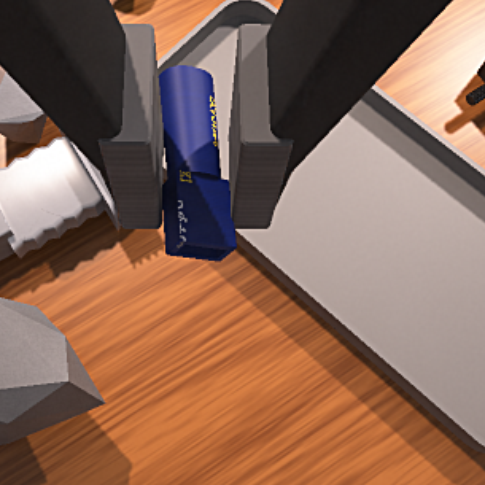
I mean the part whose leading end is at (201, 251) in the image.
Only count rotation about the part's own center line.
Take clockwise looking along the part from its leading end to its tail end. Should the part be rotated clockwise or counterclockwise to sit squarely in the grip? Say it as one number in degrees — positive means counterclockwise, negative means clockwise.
27
